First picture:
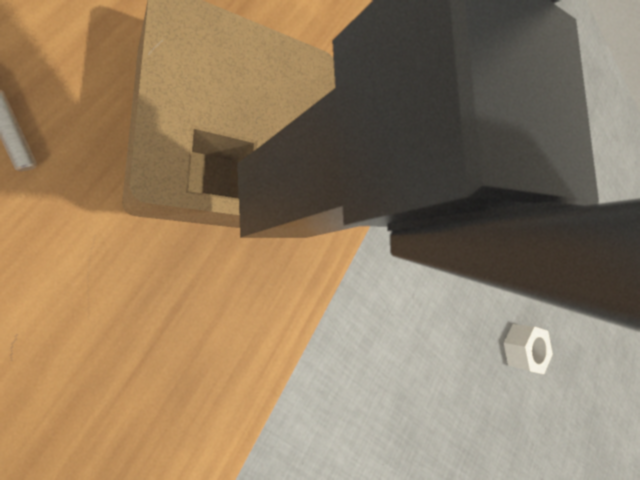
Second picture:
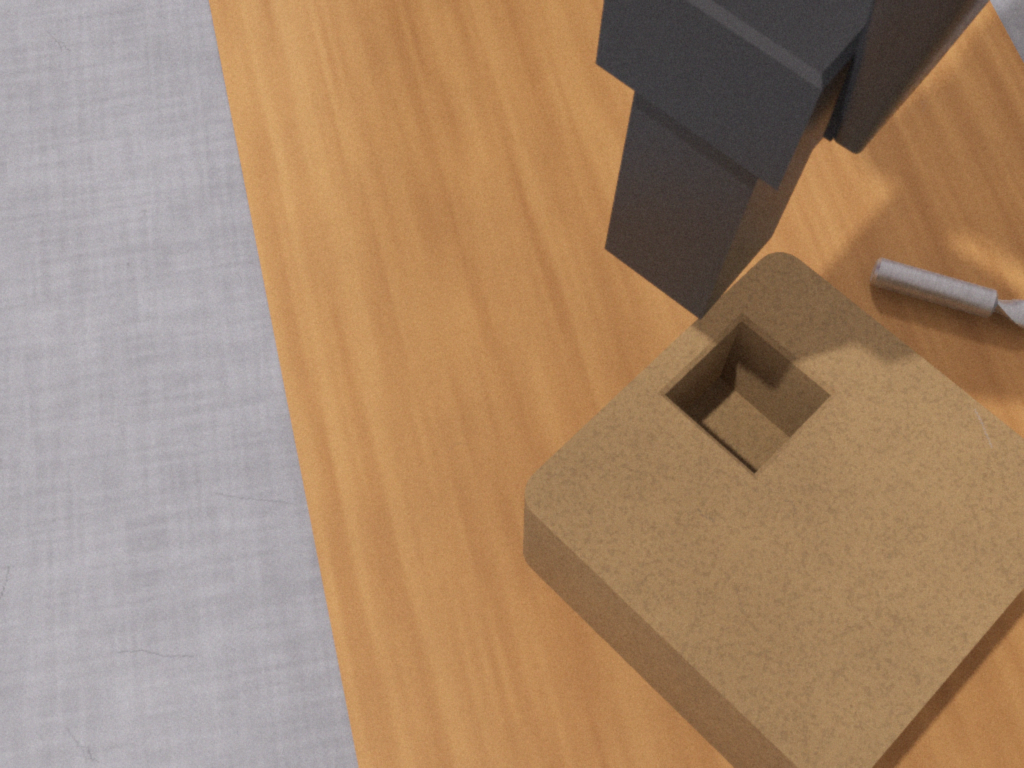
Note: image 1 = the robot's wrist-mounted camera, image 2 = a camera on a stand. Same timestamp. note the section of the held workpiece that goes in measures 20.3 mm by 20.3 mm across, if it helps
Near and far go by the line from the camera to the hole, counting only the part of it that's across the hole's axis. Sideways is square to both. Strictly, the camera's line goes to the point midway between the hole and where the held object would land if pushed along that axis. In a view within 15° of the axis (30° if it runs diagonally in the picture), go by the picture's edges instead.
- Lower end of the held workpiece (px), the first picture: (272, 202)
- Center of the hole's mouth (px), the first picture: (223, 165)
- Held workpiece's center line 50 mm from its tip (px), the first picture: (398, 147)
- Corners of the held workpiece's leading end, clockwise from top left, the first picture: (237, 163), (302, 171), (305, 238), (240, 237)
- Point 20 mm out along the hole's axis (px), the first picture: (241, 150)
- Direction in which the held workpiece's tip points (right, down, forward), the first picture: [-0.54, 0.11, 0.83]
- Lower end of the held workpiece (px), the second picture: (688, 242)
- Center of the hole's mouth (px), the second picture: (748, 393)
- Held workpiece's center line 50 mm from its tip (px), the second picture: (748, 62)
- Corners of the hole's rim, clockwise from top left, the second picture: (665, 392), (742, 318), (832, 393), (755, 472)
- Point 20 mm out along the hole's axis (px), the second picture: (769, 349)
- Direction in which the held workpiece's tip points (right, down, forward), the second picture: [-0.01, 0.36, 0.93]
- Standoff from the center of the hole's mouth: 38.8 mm
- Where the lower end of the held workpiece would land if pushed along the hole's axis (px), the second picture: (661, 342)
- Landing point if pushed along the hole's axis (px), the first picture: (230, 217)

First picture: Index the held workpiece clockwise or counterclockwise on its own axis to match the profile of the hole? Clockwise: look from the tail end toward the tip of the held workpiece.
Clockwise

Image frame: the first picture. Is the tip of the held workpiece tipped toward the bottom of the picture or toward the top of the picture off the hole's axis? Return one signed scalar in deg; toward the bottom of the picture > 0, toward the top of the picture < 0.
1

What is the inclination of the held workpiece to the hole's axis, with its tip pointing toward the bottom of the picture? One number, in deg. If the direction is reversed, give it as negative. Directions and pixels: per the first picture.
1

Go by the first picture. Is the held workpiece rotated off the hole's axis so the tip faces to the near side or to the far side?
Near side
